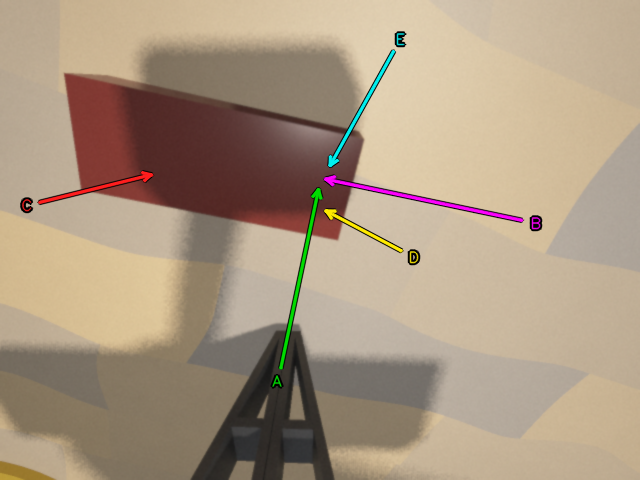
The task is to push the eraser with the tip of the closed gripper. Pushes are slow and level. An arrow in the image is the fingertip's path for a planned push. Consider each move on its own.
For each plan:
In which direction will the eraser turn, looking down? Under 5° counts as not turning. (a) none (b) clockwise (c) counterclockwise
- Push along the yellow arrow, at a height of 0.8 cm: a
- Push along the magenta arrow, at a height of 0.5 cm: a
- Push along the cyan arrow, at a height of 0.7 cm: b
